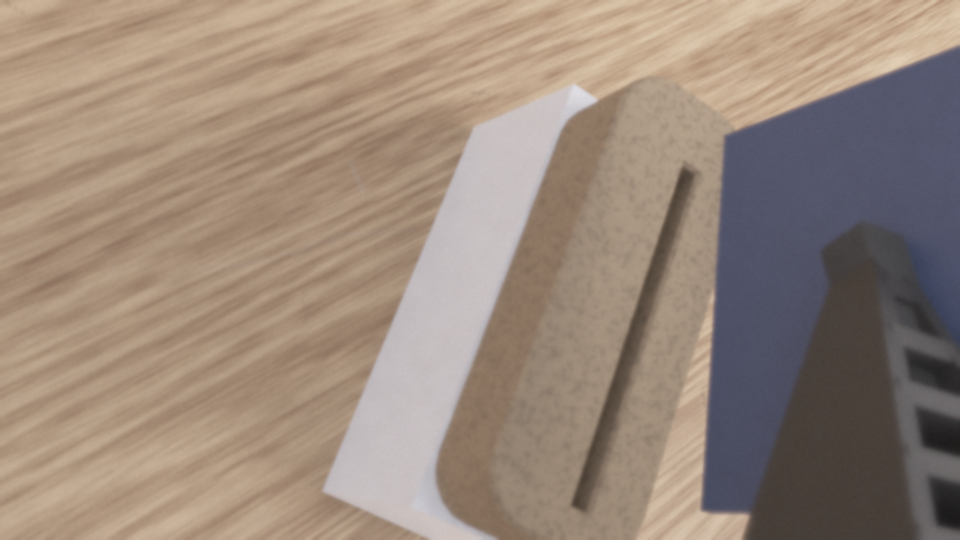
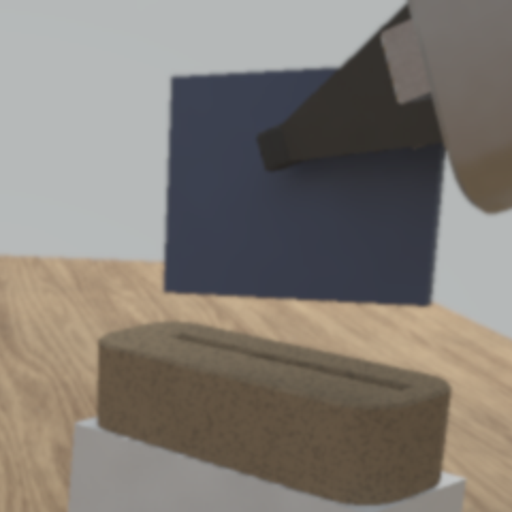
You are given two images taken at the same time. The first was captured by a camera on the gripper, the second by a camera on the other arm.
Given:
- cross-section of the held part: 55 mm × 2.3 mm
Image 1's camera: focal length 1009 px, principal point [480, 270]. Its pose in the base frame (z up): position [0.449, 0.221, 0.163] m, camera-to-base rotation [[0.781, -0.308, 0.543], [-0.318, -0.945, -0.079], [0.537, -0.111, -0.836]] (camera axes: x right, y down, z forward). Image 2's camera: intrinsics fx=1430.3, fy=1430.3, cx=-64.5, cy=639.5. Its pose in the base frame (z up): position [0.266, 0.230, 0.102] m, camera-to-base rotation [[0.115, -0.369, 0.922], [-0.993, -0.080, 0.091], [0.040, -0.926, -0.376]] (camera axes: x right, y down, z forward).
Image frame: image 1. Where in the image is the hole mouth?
[639, 328]

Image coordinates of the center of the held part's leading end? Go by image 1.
[717, 314]

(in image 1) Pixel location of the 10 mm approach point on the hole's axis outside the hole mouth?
[682, 321]

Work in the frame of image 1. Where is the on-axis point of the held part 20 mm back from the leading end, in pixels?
[838, 290]

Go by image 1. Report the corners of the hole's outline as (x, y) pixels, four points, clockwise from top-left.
[684, 164], [697, 173], [588, 514], [572, 506]

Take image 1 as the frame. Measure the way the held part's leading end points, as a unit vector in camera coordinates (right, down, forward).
[-0.56, 0.18, 0.81]

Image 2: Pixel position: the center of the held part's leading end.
[289, 299]

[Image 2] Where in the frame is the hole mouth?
[282, 359]

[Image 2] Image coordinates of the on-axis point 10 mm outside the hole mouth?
[285, 306]

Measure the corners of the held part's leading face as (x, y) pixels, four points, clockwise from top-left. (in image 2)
[163, 293], [169, 292], [430, 306], [425, 307]

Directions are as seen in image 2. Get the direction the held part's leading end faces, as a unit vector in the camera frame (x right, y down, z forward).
[0.01, 0.95, 0.31]

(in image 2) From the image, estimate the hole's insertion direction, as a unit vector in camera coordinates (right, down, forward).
[0.04, 0.90, 0.43]

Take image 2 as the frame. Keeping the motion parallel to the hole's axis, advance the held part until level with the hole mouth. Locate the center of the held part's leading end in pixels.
[285, 351]

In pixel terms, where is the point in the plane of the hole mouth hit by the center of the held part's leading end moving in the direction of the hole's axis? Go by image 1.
[673, 322]

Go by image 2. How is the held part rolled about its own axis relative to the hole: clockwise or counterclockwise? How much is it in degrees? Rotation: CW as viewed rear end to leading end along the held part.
12 deg counterclockwise

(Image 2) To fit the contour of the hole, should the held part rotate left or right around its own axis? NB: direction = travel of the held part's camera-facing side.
Left

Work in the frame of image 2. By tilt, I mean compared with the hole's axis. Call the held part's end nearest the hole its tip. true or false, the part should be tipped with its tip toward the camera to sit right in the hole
false

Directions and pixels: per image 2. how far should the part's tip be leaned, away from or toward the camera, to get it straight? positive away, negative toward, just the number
+7°

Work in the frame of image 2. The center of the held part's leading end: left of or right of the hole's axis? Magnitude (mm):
1 mm right

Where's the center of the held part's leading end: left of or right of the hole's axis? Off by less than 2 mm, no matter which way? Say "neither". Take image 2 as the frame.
neither

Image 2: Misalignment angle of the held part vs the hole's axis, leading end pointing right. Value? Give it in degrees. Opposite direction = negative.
0

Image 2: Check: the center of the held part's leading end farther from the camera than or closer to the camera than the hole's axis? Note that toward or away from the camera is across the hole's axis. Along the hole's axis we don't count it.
Farther

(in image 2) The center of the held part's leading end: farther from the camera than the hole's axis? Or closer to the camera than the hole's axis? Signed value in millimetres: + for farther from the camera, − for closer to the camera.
6
